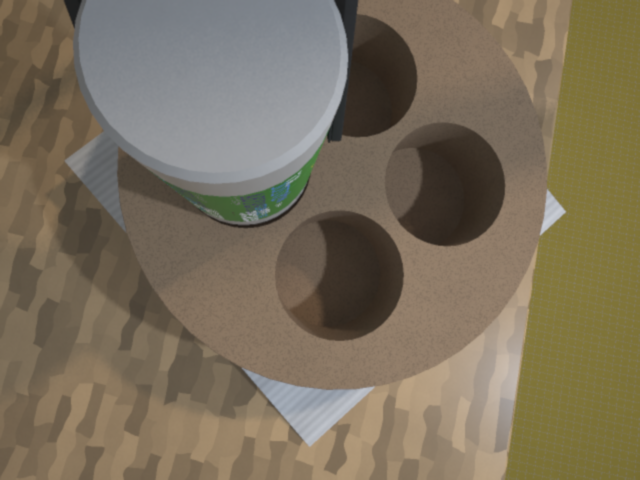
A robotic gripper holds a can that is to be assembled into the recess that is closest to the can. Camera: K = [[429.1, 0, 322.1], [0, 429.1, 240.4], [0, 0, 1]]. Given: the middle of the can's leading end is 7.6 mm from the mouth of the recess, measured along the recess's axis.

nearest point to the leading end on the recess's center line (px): (244, 158)
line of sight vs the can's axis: 14 degrees
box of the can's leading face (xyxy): [179, 97, 306, 220]
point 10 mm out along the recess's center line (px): (244, 157)
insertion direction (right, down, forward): [-0.11, 0.05, 0.99]
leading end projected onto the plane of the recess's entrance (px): (245, 162)
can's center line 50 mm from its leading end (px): (234, 121)

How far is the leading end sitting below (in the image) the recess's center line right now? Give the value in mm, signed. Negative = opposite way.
-0.1
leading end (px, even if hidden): (244, 158)
